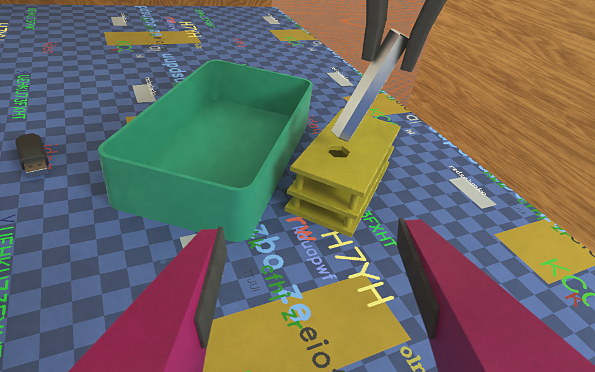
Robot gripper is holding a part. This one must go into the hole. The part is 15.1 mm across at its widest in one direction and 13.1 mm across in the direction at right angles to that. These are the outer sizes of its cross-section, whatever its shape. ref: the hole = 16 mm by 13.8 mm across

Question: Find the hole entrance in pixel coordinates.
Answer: (338, 151)
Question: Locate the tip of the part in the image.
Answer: (340, 135)
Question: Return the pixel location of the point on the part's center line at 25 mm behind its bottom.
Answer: (360, 102)
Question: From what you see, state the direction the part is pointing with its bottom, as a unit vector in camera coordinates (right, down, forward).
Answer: [-0.45, 0.77, 0.46]
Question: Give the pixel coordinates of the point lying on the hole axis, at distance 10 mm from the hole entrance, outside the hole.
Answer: (341, 138)
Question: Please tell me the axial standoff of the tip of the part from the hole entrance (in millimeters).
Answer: 11
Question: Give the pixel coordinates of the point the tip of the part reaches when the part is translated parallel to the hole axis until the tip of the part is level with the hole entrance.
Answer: (337, 149)
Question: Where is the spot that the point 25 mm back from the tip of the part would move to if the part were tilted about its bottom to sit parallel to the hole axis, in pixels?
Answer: (348, 100)
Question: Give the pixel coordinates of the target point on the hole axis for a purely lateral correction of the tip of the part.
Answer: (341, 136)
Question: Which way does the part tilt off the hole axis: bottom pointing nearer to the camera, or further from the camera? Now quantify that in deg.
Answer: 10° nearer
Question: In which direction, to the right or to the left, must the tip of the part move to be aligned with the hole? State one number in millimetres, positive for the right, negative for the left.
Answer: +1
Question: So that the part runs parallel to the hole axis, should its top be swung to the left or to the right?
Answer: left
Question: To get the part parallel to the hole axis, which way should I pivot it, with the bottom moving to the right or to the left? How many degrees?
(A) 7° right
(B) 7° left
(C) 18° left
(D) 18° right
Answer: D
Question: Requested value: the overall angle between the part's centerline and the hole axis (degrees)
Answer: 21
